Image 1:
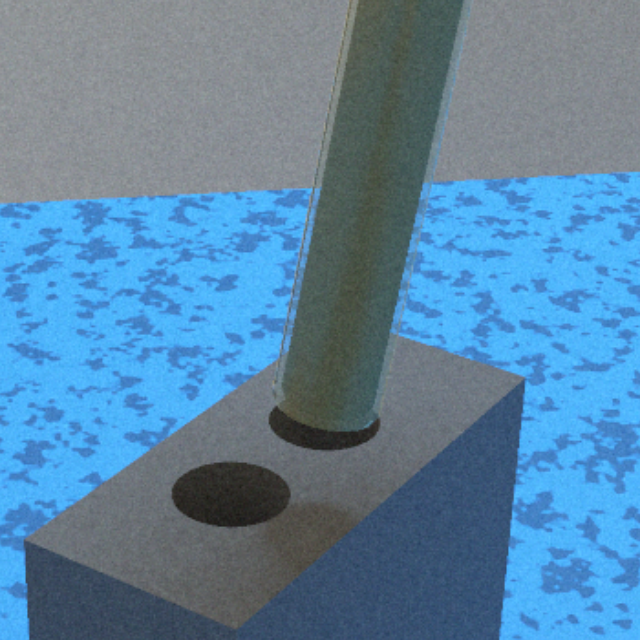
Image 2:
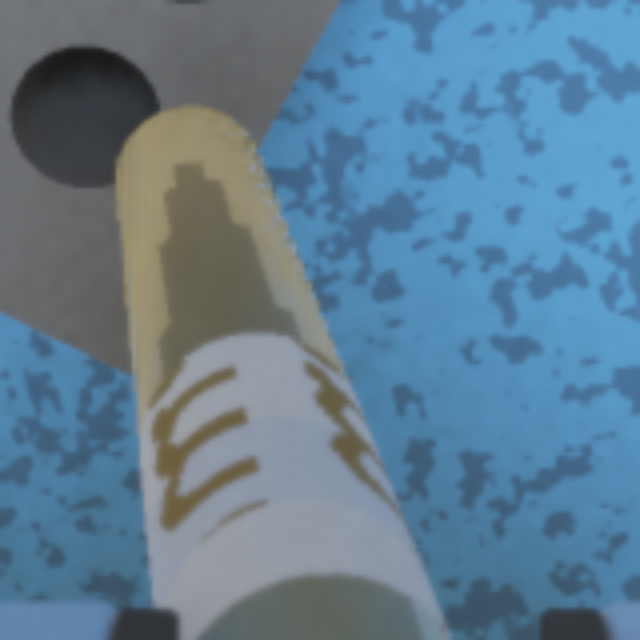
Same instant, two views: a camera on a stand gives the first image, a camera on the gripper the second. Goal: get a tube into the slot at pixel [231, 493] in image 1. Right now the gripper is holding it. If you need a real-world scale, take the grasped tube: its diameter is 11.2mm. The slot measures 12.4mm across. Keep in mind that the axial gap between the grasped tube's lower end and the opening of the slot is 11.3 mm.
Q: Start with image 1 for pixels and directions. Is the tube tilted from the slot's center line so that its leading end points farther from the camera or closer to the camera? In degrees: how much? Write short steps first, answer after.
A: If it were straight, the tube would be seen about 59° from end-on
It's seen about 66° from end-on
Its back end leans 66 - 59 = 7° farther from the camera, so its leading end points closer to the camera
Answer: closer, 7°

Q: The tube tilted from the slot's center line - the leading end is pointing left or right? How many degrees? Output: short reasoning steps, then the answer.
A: Leading end at (324, 408)
30 mm back along its center line: (384, 124)
If it were straight, that would be at (336, 131)
The difference has a component of 49.4 px right
At about 10.66 px/mm, that's 49.4 / 10.66 = 4.6 mm
Its back end leans asin(4.6 / 30) = 9° that way, so its leading end points left
Answer: left, 9°

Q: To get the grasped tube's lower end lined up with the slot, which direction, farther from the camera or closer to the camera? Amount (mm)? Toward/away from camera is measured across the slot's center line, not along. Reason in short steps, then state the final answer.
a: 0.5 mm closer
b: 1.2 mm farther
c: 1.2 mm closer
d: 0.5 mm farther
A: Image 1: leading end at (324, 408), slot at (231, 493)
Image 2: leading end at (188, 175), slot at (85, 117)
Let g be the gap along the axis, d the offset away from image 1's camera, and s the offset to the right in image 1
s ≈ 9.3 mm
In image 1 it looks 8.6 mm out along the axis: 0.84 g + 0.55 d - 0.02 s = 8.6
In image 2 it looks 1.3 mm out along the axis: 0.37 g - 0.83 d - 0.41 s = 1.3
Solving: g = 11.2 mm, d = -1.2 mm
Answer: b

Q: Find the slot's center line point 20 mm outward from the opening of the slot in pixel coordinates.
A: (233, 324)

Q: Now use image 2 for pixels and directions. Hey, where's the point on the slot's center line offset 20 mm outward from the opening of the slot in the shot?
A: (48, 213)

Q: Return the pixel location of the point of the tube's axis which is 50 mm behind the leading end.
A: (246, 418)

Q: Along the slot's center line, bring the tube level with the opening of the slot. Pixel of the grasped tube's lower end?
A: (200, 123)

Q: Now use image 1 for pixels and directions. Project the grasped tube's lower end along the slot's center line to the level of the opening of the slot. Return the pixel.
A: (320, 502)
